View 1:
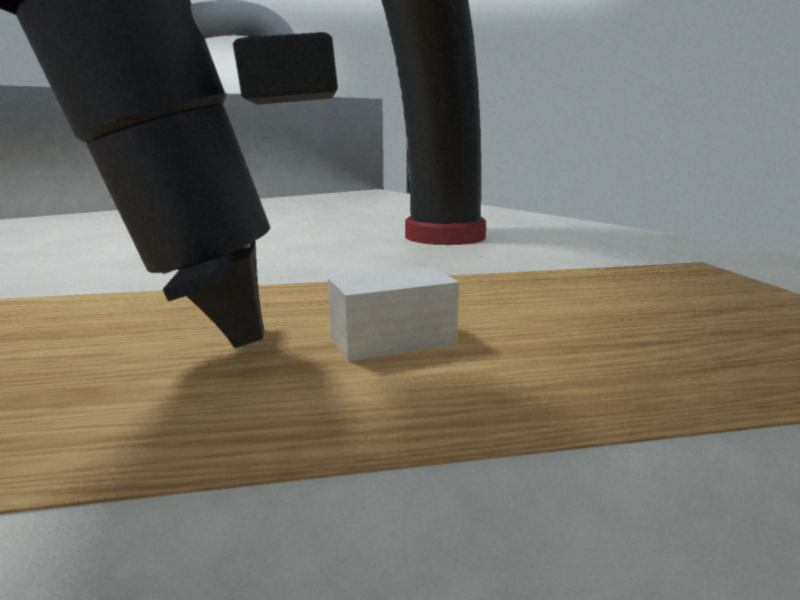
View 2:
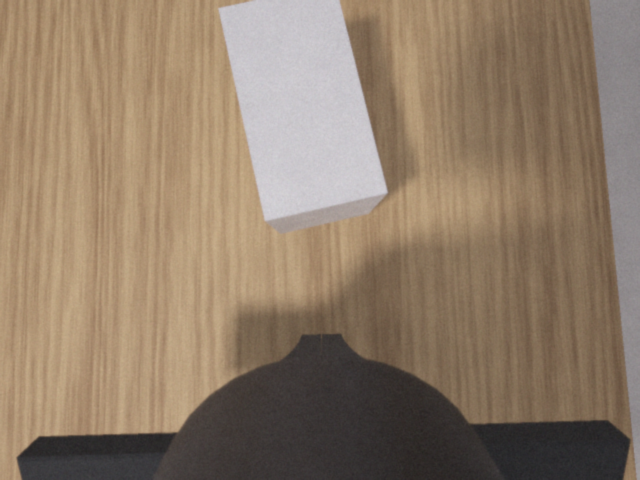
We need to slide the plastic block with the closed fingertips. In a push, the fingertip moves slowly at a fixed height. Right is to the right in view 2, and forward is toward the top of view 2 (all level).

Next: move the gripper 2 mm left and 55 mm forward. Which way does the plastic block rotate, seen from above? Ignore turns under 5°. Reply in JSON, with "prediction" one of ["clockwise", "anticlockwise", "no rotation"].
{"prediction": "no rotation"}

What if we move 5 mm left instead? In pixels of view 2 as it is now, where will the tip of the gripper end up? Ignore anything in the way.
[307, 353]
